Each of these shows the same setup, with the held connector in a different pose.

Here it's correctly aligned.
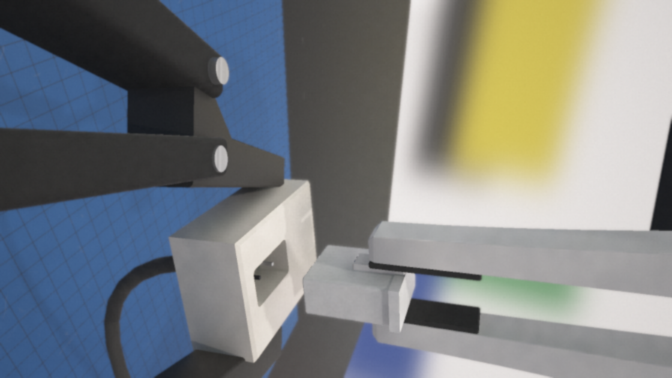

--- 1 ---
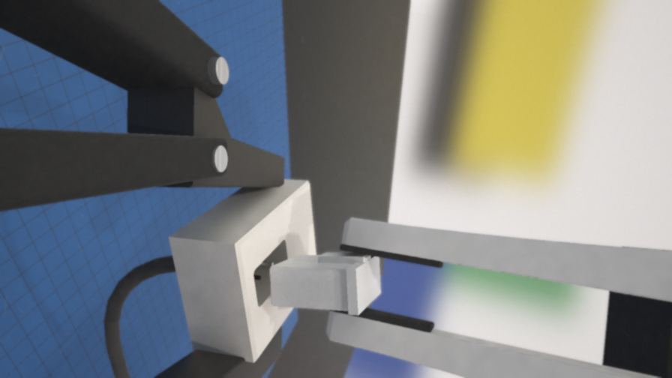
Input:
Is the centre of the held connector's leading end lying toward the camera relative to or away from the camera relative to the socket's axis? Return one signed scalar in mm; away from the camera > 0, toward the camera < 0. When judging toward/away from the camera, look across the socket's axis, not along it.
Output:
2.5
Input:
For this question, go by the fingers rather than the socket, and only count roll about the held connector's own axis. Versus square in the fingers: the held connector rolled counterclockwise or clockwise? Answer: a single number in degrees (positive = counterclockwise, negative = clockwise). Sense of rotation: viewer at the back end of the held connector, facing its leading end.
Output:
13
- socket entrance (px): (272, 271)
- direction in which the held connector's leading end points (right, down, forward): [-0.93, 0.04, 0.36]
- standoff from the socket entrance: 2.4 mm

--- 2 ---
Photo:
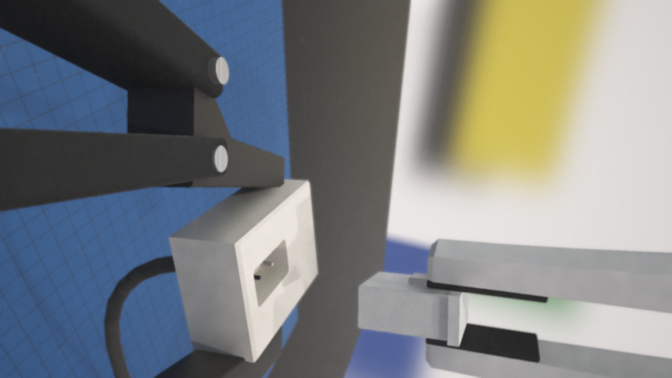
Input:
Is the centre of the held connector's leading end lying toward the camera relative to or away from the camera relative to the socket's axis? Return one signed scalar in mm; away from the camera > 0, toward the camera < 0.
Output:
3.0
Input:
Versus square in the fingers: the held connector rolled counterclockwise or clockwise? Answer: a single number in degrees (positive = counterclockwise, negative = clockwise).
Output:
-19
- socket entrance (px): (272, 271)
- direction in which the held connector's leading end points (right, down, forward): [-0.93, -0.02, 0.37]
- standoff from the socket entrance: 21.6 mm

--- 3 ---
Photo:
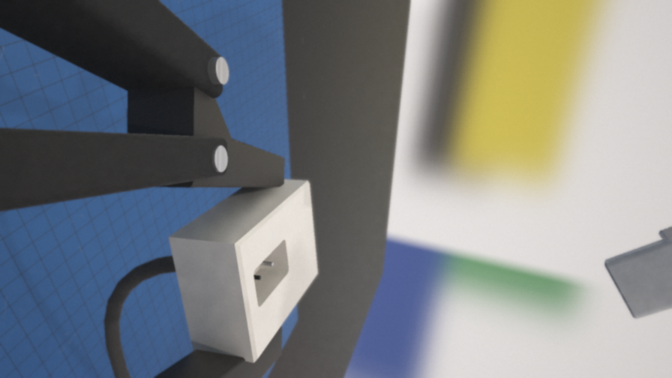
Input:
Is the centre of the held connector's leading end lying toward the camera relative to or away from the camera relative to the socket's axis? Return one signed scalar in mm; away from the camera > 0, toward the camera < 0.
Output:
-9.0
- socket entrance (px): (272, 271)
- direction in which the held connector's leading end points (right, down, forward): [-0.79, 0.44, 0.43]
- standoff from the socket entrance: 64.5 mm

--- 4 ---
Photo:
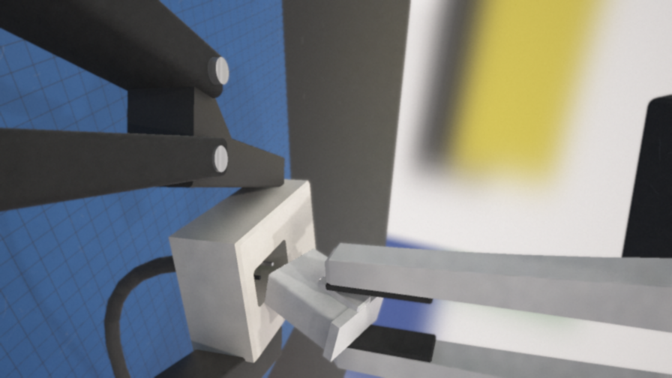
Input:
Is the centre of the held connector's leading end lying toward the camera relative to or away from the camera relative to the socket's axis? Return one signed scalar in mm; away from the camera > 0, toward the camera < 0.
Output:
1.8
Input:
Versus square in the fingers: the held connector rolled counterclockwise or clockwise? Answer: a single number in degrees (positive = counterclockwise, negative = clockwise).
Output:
-3
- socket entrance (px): (272, 271)
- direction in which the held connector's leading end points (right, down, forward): [-0.77, -0.42, 0.47]
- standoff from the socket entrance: 3.4 mm

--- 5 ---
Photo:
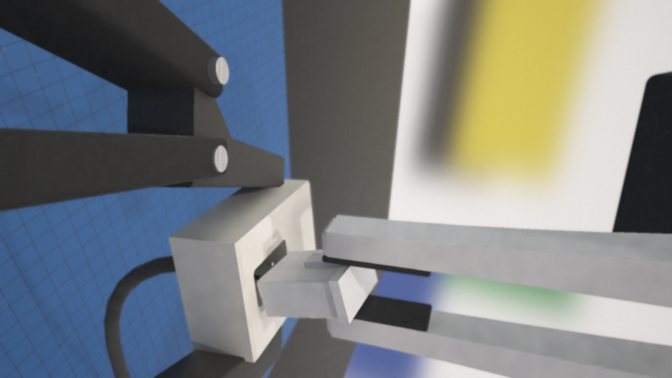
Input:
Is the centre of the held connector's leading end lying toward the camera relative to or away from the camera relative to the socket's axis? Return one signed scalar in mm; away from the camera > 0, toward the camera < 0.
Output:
0.6
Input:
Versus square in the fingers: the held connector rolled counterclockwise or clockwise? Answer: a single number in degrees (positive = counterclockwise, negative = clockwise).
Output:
-4
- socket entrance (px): (272, 271)
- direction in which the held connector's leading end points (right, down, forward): [-0.89, 0.11, 0.45]
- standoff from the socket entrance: 1.7 mm
